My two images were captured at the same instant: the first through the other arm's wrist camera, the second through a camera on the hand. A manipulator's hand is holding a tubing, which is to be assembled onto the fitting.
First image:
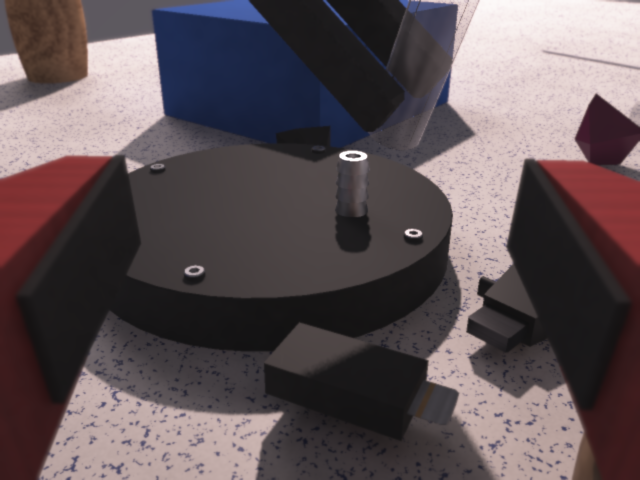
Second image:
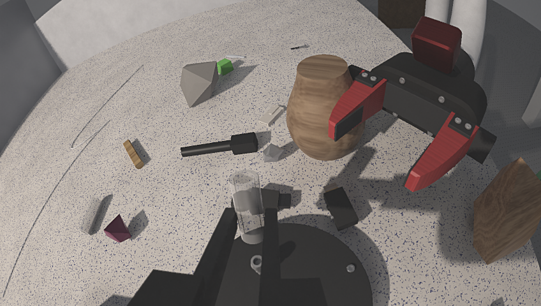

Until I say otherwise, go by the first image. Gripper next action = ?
Swing the tubing's top 14.2 deg left and 17.4 deg to the far side, pivoting on its bottom. Shift the tubing 10.7 mm left and 7.8 mm to the far side. Then guide it straight on.
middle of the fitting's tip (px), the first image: (353, 155)
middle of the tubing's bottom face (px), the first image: (392, 133)
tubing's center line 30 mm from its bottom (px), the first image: (432, 29)
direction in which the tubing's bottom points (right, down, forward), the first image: [-0.22, 0.68, 0.70]
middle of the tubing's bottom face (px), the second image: (254, 235)
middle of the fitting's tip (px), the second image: (257, 261)
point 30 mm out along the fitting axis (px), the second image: (241, 244)
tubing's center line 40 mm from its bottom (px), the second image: (243, 177)
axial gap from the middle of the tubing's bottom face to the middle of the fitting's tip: 9.4 mm
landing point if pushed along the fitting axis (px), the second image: (257, 240)
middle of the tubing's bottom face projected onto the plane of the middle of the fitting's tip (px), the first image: (390, 166)

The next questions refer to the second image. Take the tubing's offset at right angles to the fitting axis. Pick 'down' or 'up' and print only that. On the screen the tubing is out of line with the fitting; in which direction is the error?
up

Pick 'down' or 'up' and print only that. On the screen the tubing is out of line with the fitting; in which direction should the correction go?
down

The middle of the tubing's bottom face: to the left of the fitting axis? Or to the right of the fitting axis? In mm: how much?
right, 0.3 mm
